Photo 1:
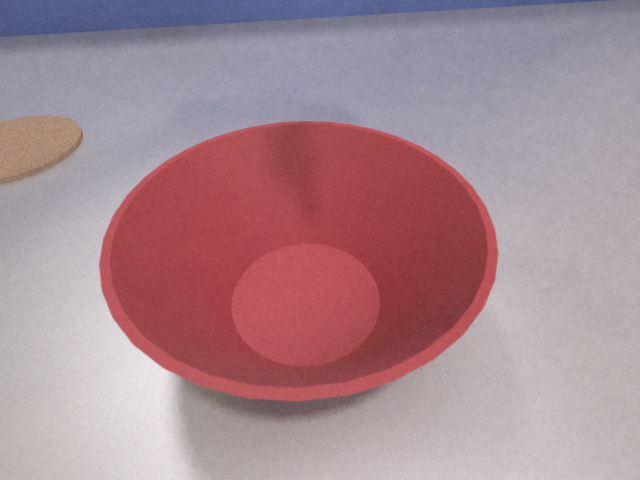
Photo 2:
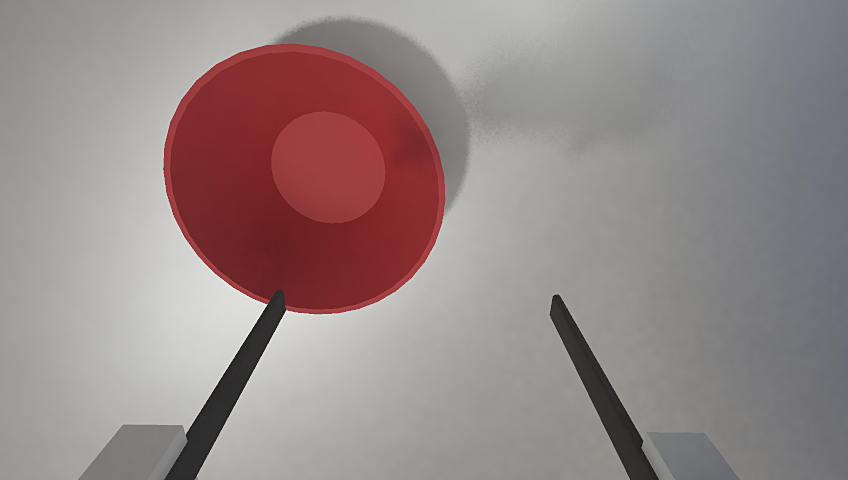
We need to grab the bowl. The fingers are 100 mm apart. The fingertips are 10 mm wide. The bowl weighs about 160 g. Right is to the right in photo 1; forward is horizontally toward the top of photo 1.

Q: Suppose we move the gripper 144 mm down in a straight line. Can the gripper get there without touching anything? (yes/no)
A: no
